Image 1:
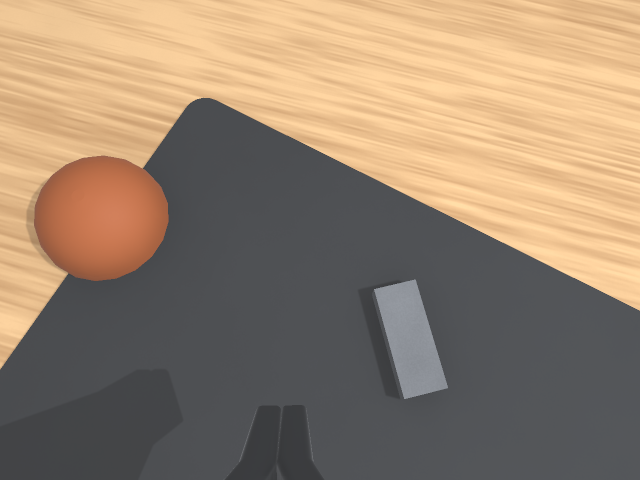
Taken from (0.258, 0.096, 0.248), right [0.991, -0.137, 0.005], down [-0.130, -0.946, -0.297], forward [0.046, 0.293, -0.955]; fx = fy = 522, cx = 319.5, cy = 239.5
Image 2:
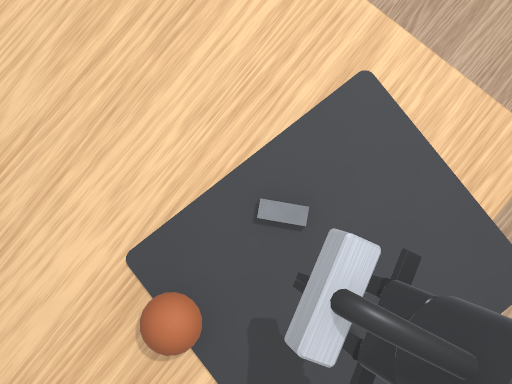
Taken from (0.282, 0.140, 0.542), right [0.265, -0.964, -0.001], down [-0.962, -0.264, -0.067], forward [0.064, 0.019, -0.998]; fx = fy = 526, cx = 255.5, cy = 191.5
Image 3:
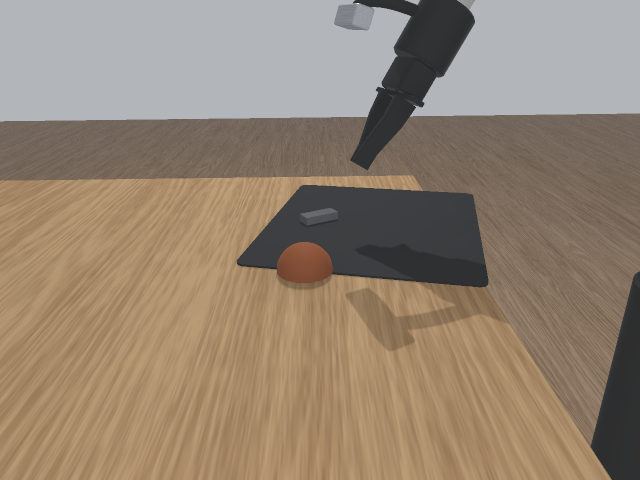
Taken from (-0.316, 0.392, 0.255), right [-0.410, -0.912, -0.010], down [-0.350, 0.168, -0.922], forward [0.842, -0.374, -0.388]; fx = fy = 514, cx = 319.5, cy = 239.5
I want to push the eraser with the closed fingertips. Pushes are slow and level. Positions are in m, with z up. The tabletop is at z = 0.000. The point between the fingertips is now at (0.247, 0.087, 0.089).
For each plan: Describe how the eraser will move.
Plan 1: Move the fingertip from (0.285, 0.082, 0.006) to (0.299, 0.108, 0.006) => It slides, and turns counterclockwise by about 25° (seen from above).
